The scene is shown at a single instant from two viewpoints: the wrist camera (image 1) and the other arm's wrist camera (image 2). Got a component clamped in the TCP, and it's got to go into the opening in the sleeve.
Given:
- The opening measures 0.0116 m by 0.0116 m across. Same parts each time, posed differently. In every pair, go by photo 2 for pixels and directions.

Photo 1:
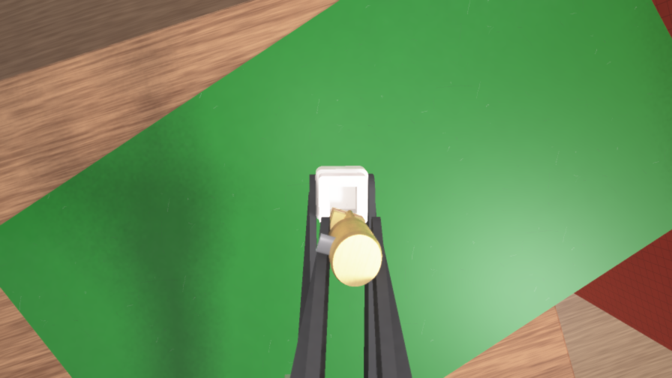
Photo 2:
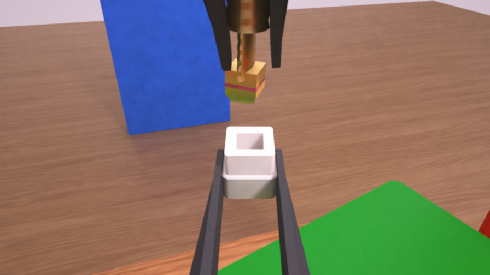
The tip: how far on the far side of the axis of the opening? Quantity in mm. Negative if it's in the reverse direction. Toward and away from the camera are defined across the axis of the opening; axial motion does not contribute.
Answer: -4.4
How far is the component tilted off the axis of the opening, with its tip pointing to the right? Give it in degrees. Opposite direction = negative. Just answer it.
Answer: -2
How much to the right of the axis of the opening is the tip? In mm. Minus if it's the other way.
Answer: -1.8
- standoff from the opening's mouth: 22.8 mm

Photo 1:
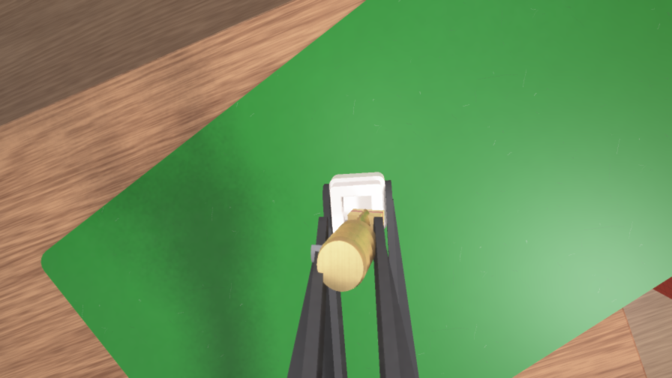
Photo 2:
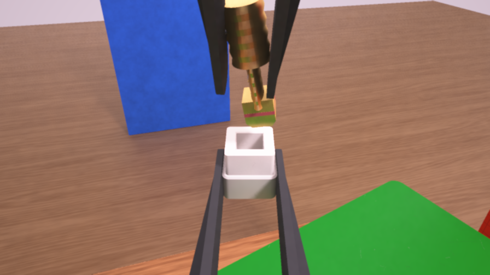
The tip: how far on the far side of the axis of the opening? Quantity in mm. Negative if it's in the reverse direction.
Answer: -1.9
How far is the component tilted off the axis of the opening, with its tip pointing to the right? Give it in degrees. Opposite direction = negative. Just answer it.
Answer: 10
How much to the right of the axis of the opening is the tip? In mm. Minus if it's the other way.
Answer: 5.2
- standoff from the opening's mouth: 11.0 mm

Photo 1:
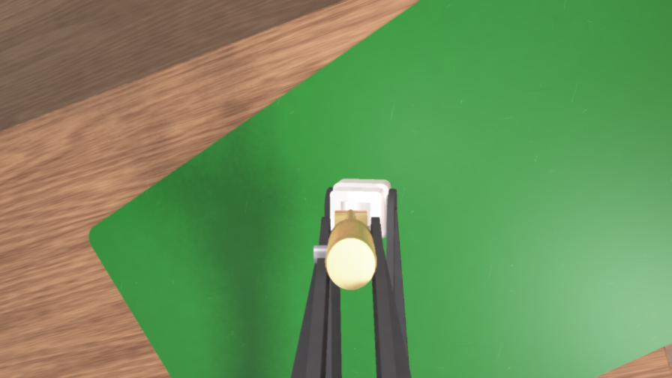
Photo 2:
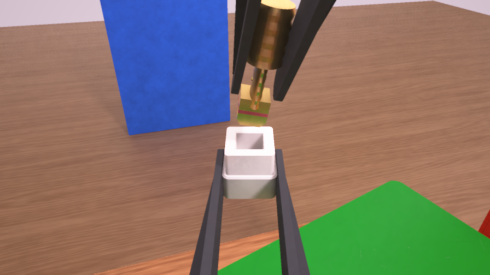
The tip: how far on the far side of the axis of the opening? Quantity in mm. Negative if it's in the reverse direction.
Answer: 0.0
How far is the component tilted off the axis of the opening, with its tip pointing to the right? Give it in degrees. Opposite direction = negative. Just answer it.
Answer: -10
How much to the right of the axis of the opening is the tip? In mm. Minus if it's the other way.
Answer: 0.0
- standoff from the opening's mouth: 10.0 mm

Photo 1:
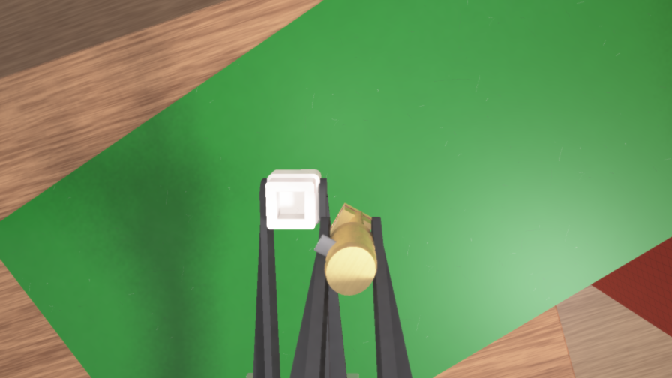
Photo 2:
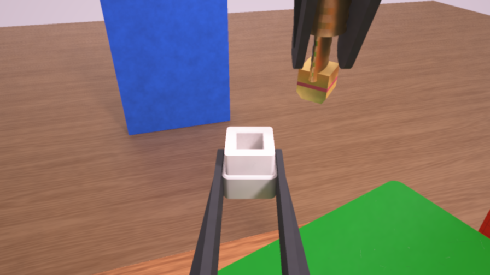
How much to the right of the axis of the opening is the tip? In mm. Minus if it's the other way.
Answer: 25.0
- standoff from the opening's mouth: 21.3 mm

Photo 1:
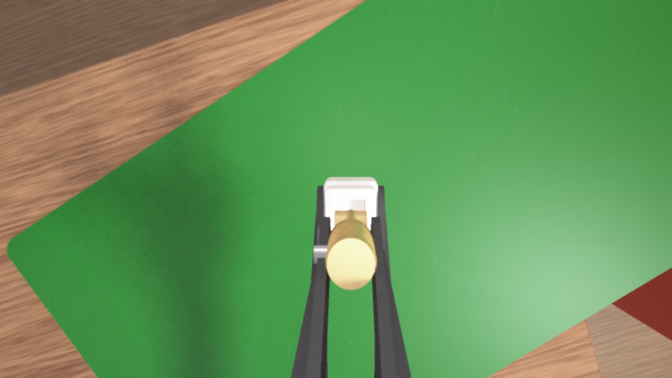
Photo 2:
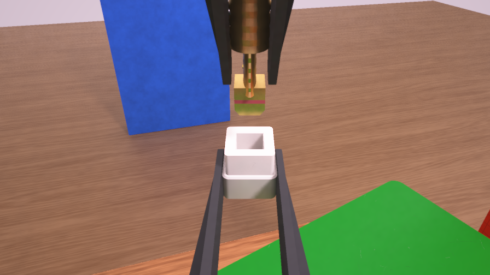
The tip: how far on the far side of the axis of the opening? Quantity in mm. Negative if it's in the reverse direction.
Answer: 0.0
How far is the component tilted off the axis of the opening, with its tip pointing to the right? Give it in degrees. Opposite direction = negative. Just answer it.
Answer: 0
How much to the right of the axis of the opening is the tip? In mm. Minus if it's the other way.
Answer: 0.0
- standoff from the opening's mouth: 15.0 mm

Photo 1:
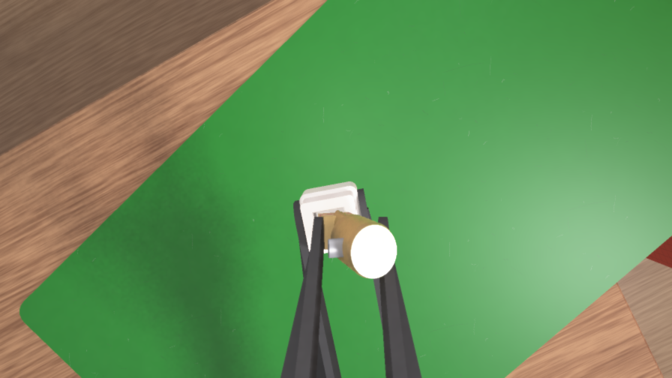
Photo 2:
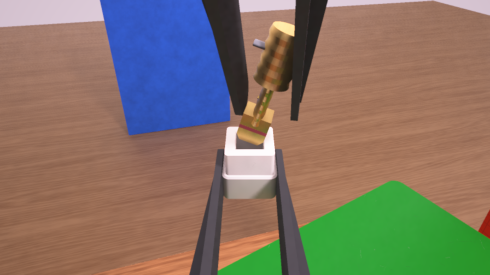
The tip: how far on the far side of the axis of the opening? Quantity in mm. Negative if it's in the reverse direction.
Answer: -0.1
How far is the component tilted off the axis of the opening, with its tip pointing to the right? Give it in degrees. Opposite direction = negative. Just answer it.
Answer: -18
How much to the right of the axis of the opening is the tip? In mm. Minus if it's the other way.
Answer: 0.0
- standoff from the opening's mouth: 1.7 mm
